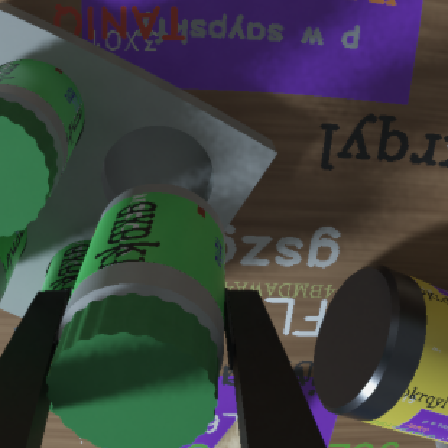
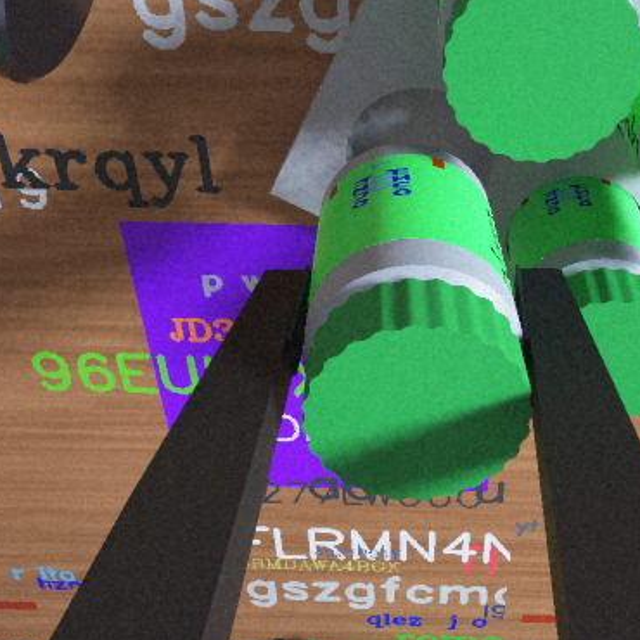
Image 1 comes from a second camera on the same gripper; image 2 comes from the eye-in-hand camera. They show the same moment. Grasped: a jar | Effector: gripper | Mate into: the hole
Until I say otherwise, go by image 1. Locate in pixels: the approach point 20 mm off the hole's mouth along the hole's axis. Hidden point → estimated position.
(155, 205)
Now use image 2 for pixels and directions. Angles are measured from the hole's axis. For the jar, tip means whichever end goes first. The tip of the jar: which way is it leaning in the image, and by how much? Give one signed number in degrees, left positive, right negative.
4.3°
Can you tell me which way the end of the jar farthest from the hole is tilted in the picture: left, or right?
Right
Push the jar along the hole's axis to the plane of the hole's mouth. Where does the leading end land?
(411, 147)
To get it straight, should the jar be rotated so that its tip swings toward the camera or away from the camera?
Toward the camera
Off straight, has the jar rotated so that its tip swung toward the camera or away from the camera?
Away from the camera
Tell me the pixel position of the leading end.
(405, 218)
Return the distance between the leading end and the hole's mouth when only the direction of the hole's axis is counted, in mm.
34.9 mm
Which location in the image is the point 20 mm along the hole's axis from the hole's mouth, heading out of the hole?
(417, 197)
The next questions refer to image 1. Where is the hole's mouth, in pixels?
(157, 178)
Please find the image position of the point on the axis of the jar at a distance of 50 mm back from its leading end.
(138, 359)
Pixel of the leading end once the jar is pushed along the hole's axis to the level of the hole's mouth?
(163, 187)
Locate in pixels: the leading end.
(161, 238)
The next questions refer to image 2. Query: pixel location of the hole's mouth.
(419, 159)
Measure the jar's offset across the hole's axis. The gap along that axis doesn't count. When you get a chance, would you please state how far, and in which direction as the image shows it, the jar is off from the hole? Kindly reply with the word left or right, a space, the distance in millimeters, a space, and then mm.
left 2.2 mm
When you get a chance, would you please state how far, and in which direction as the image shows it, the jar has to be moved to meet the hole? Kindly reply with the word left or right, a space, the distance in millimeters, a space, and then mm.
right 2.2 mm
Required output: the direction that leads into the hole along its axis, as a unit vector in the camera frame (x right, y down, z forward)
[0.02, -0.57, 0.82]
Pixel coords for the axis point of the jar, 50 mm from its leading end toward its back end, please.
(415, 367)
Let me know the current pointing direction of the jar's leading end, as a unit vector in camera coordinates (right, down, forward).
[-0.06, -0.55, 0.83]
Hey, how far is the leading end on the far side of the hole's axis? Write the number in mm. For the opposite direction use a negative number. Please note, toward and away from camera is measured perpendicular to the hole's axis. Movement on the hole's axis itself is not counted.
-3.0
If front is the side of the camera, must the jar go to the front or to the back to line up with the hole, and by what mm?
To the back, 3.0 mm.
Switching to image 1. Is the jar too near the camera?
No
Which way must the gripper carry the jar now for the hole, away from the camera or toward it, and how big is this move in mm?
Toward the camera, 3.0 mm.
